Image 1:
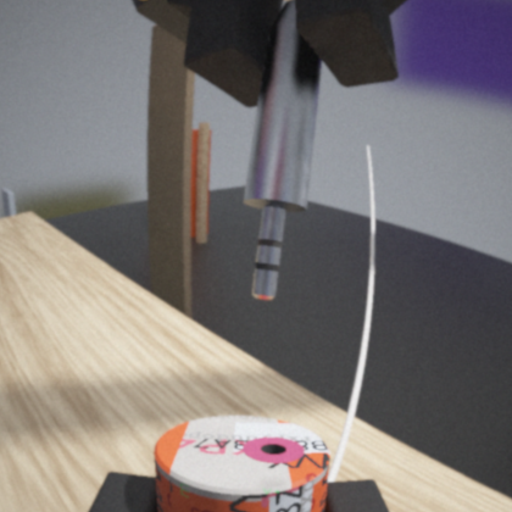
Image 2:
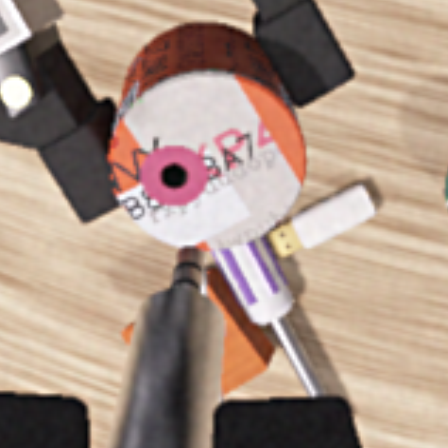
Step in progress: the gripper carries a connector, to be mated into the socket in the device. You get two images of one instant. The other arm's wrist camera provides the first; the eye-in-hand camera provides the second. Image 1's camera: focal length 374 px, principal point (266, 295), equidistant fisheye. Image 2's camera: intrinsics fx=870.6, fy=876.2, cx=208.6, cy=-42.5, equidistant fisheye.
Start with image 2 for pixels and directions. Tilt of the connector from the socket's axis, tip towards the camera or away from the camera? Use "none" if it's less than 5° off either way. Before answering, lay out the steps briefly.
If it were straight, the connector would be seen about 31° from end-on
It's seen about 33° from end-on
Its rear end leans 33 - 31 = 2° away from the camera, so its tip points towards the camera
Answer: none

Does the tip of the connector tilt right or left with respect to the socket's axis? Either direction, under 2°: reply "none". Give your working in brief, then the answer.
Tip at (190, 254)
30 mm back along its center line: (164, 425)
If it were straight, that would be at (193, 421)
The difference has a component of 28.6 px left
At about 11.13 px/mm, that's 28.6 / 11.13 = 2.6 mm
Its rear end leans asin(2.6 / 30) = 5° that way, so its tip points right
Answer: right

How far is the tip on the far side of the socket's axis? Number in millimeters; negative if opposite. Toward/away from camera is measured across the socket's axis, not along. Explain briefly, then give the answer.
Image 2: tip at (190, 254), socket at (174, 176)
Image 1: tip at (263, 298), socket at (273, 449)
Let g be the gap along the axis, d the offset away from image 2's camera, and s the offset to the right in image 2
s ≈ 2.3 mm
In image 2 it looks 9.4 mm out along the axis: 0.44 g + 0.9 d - 0.02 s = 9.4
In image 1 it looks 21.8 mm out along the axis: 0.9 g + 0.39 d + 0.19 s = 21.8
Solving: g = 24.3 mm, d = -1.4 mm
Answer: -1.4
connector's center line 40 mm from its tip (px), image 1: (293, 58)
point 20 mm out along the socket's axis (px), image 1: (279, 327)
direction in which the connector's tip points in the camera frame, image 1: [-0.13, 0.99, 0.06]
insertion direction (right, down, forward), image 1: [-0.04, 1.00, 0.04]
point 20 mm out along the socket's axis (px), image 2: (172, 245)
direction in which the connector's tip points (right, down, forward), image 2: [0.06, -0.22, 0.97]
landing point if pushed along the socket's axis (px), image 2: (189, 168)
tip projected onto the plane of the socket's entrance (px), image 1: (257, 448)
